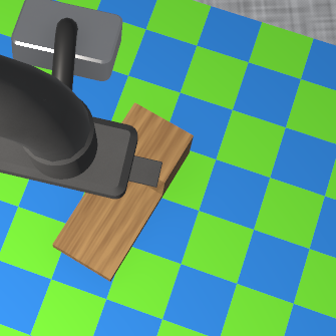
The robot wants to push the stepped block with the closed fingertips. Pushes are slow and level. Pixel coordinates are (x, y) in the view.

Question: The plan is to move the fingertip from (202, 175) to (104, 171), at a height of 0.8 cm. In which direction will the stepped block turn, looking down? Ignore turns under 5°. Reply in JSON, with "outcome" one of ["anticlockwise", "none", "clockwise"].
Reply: {"outcome": "anticlockwise"}
